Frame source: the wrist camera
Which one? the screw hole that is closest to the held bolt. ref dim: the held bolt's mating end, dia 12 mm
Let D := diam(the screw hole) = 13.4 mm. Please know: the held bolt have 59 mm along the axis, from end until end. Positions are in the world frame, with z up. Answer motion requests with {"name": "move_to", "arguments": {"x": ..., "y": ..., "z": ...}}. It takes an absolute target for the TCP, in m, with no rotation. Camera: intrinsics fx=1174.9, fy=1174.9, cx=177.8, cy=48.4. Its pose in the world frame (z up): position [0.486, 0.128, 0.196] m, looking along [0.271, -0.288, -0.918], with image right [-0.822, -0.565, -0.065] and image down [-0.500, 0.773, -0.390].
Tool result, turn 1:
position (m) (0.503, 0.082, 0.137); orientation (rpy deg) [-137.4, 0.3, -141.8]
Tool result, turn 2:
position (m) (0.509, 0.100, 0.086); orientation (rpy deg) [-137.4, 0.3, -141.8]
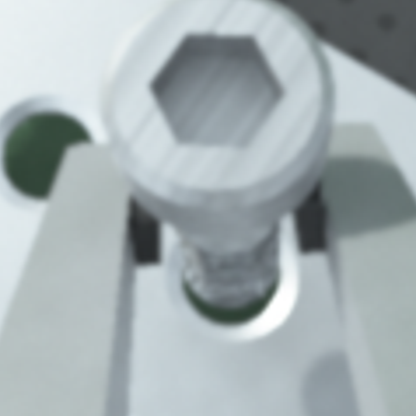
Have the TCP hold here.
{"name": "move_to", "arguments": {"x": 0.509, "y": 0.100, "z": 0.086}}
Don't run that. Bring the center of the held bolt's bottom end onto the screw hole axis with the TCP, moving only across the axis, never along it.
{"name": "move_to", "arguments": {"x": 0.509, "y": 0.100, "z": 0.086}}
